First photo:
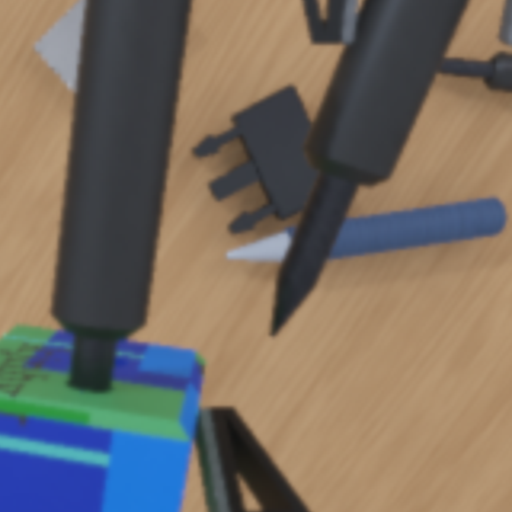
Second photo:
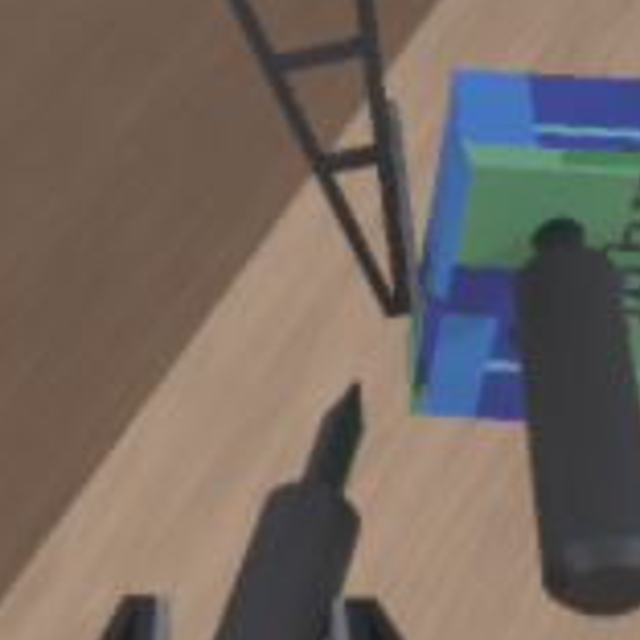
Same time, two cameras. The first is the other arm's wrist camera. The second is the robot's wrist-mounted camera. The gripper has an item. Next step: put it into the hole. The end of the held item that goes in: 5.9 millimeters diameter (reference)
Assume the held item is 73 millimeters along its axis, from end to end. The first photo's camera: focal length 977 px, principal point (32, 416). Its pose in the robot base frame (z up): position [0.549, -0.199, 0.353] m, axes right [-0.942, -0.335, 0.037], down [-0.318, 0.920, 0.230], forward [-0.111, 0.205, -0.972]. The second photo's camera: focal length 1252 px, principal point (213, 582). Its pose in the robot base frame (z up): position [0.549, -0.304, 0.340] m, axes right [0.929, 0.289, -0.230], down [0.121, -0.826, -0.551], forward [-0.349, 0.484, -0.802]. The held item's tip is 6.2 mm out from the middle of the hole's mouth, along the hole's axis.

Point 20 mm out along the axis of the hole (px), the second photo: (543, 441)
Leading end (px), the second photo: (357, 382)
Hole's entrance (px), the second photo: (531, 335)
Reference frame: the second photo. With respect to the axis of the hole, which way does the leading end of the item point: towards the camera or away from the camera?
Away
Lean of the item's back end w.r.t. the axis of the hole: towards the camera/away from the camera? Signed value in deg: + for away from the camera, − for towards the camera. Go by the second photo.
-4
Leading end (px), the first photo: (272, 336)
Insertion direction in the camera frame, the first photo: [-0.10, 0.95, 0.29]
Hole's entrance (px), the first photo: (106, 360)
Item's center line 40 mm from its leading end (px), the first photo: (389, 61)
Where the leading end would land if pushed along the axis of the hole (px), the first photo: (264, 376)
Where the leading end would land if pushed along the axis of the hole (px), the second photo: (357, 352)
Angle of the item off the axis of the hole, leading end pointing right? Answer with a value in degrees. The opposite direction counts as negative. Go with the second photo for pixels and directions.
12
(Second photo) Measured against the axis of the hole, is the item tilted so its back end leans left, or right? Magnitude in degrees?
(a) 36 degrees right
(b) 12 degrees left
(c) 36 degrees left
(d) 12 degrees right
b
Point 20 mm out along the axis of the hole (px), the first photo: (124, 224)
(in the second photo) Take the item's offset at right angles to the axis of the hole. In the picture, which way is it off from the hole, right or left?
left
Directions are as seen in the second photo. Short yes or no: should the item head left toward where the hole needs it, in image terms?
No
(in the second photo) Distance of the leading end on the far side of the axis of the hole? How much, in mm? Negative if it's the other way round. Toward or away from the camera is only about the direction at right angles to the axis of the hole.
0.3
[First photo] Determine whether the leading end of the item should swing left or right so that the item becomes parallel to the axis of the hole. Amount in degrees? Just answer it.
Right, 12 degrees
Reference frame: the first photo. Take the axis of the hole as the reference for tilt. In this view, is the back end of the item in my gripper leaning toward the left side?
No
